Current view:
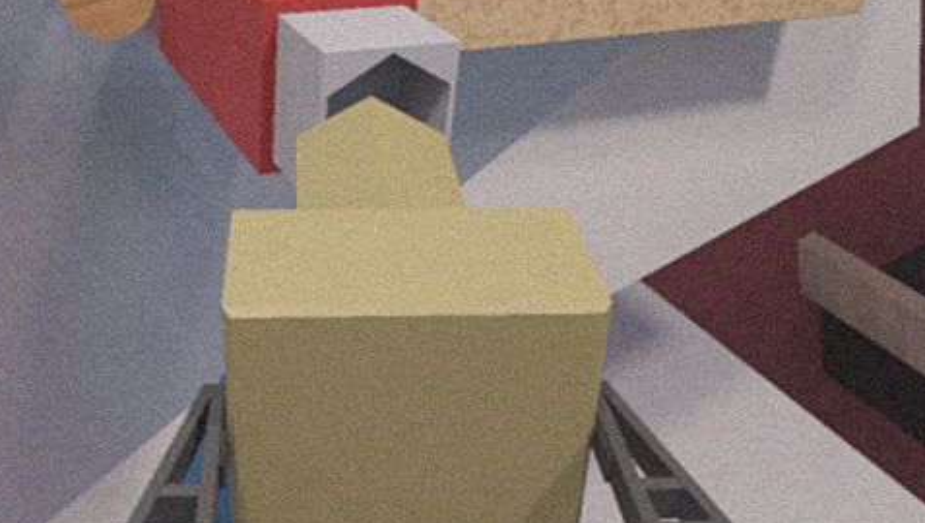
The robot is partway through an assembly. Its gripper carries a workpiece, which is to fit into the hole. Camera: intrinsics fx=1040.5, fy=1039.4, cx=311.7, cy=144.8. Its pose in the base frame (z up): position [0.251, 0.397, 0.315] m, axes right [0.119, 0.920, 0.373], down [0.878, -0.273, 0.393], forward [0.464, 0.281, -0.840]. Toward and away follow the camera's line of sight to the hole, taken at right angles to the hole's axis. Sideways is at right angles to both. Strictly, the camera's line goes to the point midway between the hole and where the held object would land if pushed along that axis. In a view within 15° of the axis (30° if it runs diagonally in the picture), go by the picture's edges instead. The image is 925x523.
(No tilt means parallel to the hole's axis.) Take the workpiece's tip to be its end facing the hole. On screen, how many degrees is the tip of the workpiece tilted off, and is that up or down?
15°, up
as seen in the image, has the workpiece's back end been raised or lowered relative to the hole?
it's been lowered.
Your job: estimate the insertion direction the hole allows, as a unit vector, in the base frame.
[0.00, 0.00, -1.00]
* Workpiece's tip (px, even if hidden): (368, 170)
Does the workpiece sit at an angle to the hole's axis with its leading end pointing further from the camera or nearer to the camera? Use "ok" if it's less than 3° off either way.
Further
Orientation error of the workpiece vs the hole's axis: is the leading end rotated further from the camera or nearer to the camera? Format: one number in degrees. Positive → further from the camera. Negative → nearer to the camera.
15
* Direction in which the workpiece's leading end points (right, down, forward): [-0.02, -0.43, 0.90]
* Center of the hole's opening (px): (387, 126)
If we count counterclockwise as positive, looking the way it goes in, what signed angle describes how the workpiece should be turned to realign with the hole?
-3°
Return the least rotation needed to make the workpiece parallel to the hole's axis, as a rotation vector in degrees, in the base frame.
[-21, 2, 0]
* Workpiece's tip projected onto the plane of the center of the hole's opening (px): (336, 138)
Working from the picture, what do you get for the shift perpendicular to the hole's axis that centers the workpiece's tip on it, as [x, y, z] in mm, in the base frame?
[0.7, 12.3, 0.0]
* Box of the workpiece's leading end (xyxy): [302, 104, 436, 233]
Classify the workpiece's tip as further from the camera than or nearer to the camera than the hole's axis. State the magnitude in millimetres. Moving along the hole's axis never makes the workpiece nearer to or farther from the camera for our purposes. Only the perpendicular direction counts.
8 mm nearer
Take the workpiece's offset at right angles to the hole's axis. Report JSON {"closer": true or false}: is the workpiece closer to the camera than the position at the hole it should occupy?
{"closer": true}
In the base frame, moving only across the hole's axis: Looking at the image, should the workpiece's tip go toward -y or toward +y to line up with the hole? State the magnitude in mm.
12 mm +y
